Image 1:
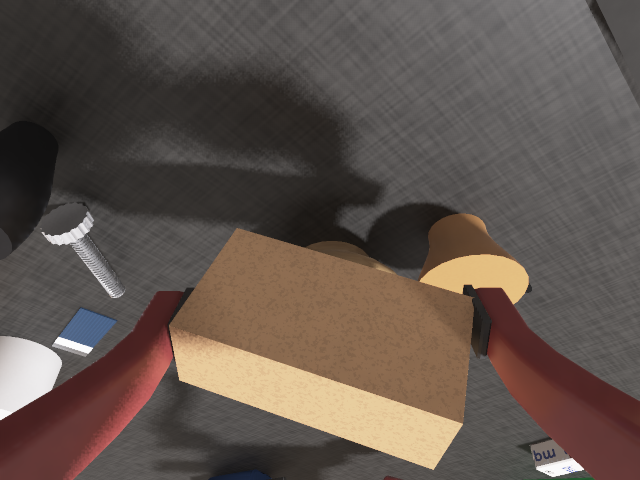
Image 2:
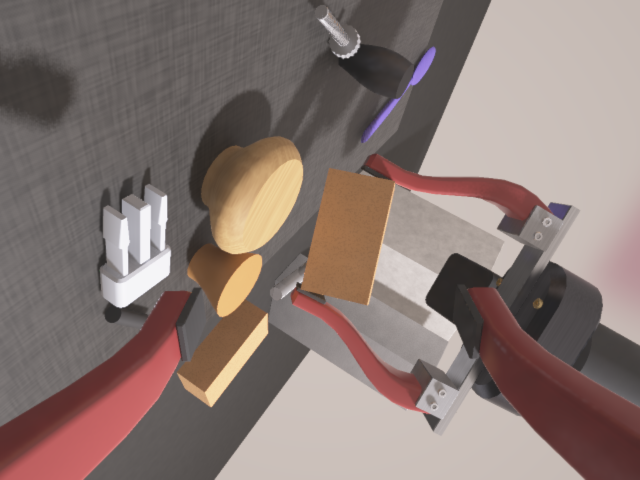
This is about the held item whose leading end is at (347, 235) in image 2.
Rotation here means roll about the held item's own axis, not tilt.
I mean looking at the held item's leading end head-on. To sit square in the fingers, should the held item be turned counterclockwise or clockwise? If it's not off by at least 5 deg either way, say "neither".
Clockwise
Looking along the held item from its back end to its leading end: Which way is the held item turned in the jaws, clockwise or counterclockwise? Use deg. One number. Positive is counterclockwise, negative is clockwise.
-17
